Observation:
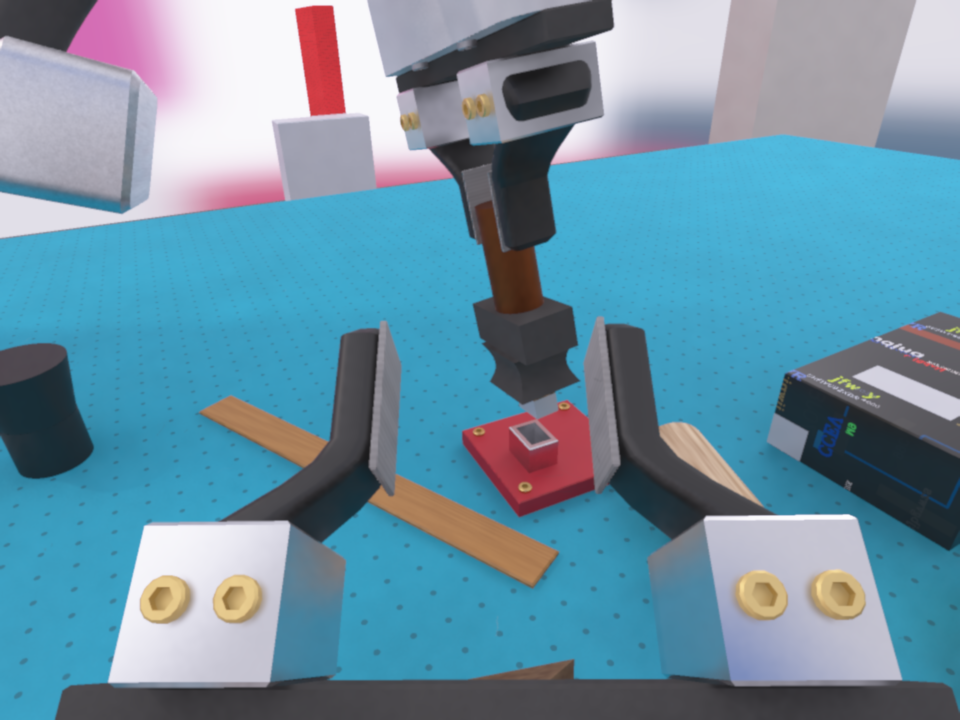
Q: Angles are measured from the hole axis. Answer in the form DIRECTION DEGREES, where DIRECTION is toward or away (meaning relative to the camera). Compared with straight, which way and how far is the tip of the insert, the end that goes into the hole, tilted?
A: toward 5

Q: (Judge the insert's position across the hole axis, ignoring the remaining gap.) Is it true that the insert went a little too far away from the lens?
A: No

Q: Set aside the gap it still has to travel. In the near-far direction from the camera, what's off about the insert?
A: It's too near the camera.

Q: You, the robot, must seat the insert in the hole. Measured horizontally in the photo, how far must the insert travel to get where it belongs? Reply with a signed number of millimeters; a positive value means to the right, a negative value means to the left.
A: -1.7 mm

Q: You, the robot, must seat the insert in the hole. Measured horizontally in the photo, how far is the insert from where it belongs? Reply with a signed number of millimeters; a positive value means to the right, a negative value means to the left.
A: +1.7 mm

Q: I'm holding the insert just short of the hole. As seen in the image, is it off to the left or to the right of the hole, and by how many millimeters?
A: To the right, 1.7 mm

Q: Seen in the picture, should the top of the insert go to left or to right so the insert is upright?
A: right
